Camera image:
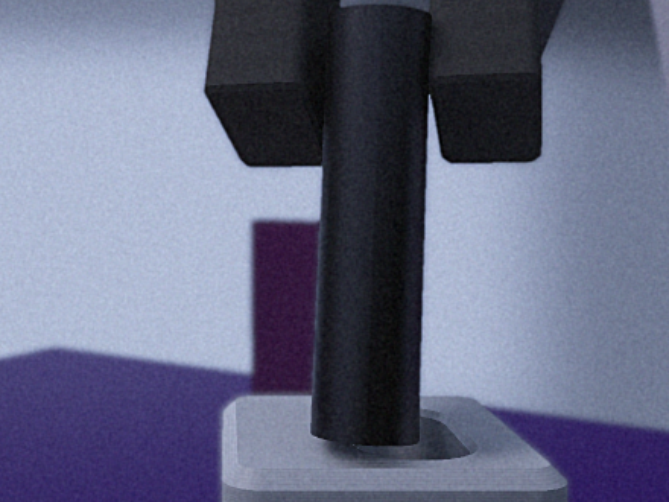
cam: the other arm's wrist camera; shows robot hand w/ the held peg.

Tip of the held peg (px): (362, 427)
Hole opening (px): (404, 430)
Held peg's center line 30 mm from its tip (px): (374, 104)
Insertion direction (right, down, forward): [0.00, 1.00, -0.06]
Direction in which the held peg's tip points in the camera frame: [-0.06, 0.99, -0.13]
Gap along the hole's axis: 0.9 mm
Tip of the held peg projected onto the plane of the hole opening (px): (362, 437)

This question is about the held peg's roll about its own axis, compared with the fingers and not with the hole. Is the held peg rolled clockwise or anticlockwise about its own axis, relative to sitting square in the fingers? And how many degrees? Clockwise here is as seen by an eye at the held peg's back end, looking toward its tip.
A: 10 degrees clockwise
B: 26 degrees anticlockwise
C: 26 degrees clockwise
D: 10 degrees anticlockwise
D

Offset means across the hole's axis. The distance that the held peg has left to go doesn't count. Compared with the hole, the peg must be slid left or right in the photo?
Right

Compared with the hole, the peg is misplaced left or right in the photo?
Left

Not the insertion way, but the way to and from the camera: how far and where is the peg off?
3.5 mm too close to the camera

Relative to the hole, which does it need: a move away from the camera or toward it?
away

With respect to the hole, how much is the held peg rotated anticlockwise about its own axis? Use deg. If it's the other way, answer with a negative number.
-6

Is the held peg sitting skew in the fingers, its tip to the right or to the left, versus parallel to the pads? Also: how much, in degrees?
Left, 3 degrees

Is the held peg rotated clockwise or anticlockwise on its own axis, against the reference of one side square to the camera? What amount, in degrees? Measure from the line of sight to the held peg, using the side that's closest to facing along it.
Anticlockwise, 2 degrees

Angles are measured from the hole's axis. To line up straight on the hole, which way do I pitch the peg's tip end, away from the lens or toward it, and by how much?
Away from the lens, 5°
